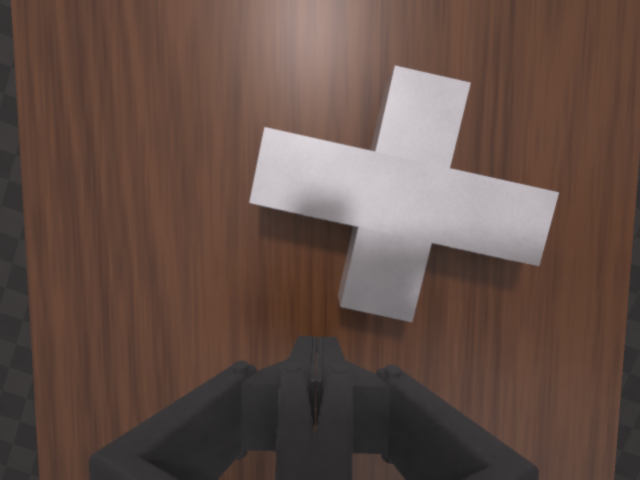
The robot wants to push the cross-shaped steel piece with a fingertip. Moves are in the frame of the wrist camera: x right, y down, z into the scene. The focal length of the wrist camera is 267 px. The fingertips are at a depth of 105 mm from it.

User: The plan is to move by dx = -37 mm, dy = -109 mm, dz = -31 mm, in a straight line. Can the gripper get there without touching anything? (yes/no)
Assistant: yes

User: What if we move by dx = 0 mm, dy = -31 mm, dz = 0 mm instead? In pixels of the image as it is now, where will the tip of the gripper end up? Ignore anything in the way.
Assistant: [316, 282]

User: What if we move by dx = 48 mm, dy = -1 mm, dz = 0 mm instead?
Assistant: [439, 358]
